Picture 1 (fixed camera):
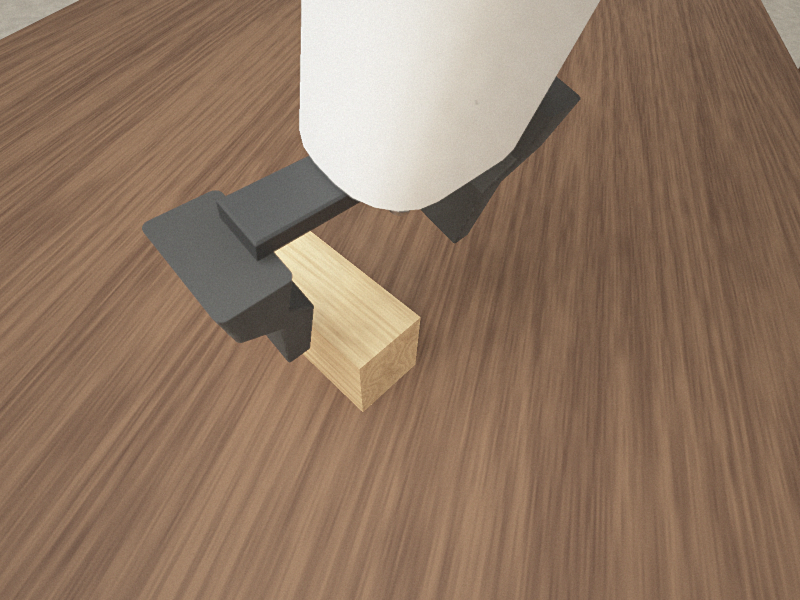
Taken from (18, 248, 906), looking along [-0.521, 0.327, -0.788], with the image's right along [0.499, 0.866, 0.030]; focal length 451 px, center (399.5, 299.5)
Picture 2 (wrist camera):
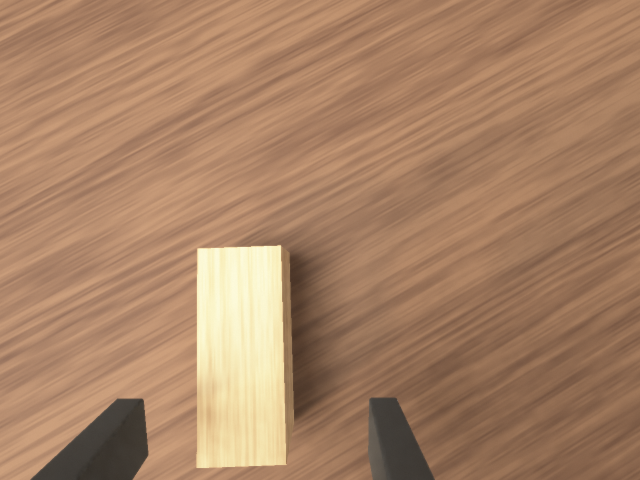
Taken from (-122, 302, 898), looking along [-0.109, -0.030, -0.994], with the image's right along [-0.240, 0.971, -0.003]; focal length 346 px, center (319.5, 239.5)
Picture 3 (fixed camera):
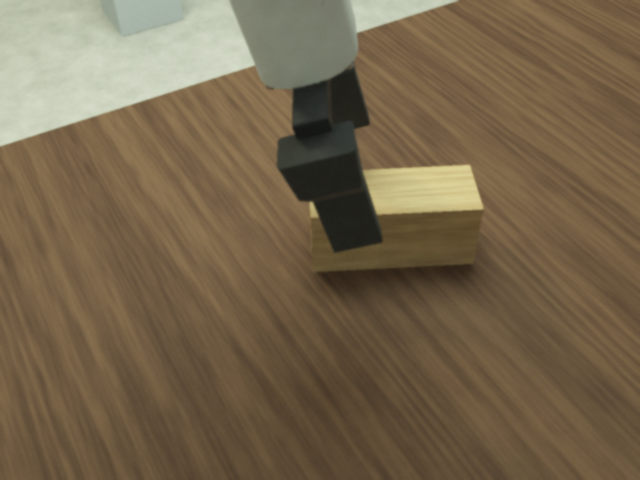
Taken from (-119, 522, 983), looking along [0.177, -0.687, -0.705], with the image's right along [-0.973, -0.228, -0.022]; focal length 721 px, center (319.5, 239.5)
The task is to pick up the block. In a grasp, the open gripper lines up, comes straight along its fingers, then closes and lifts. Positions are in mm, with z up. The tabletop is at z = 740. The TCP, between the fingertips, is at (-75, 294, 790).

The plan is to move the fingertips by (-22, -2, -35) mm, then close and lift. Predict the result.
It's held firmly, and lifts cleanly.
